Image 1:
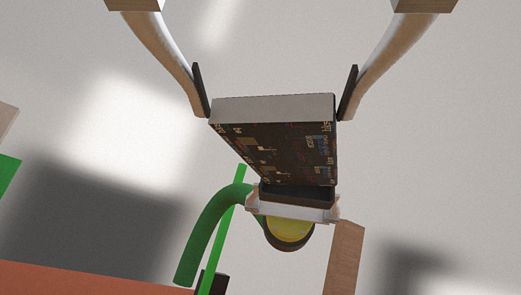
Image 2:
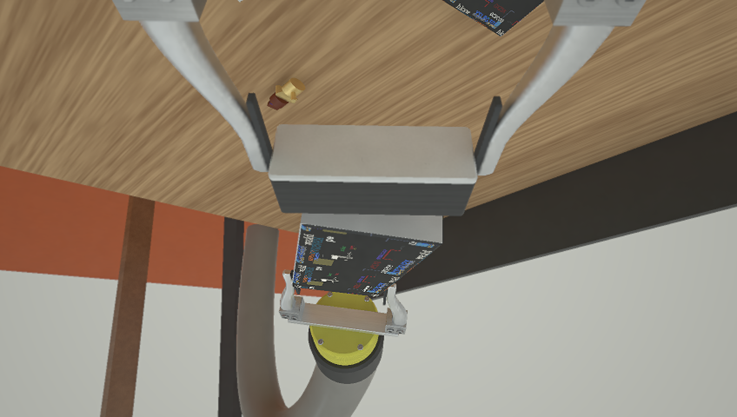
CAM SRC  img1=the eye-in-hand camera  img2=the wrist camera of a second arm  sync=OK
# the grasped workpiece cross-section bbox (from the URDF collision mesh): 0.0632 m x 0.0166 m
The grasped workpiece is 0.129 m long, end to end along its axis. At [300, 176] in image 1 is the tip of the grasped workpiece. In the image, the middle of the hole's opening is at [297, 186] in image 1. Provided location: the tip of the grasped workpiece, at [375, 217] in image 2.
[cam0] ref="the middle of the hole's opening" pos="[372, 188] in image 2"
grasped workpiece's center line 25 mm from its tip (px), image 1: [297, 168]
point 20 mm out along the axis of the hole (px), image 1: [299, 178]
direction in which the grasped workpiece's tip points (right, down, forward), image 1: [0.25, 0.36, 0.90]
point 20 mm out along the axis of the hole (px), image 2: [371, 213]
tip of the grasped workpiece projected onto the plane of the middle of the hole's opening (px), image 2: [376, 195]
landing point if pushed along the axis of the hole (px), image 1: [299, 183]
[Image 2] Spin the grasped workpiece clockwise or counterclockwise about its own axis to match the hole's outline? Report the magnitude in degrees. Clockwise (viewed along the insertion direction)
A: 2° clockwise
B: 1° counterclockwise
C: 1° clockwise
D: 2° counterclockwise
A
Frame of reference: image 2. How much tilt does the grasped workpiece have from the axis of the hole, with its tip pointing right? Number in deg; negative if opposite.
12
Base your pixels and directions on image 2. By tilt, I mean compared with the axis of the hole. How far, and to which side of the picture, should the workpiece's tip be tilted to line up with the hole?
12° to the left
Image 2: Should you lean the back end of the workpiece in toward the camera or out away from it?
toward
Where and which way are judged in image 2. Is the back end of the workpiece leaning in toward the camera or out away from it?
away
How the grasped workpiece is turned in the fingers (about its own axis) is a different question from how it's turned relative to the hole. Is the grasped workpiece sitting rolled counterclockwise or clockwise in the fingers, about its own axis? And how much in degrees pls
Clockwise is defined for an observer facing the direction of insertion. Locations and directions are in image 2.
3° clockwise
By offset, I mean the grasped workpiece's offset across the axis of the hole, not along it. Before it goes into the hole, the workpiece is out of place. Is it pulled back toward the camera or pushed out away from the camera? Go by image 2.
Pulled back
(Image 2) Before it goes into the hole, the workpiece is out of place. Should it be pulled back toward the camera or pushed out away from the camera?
Pushed out
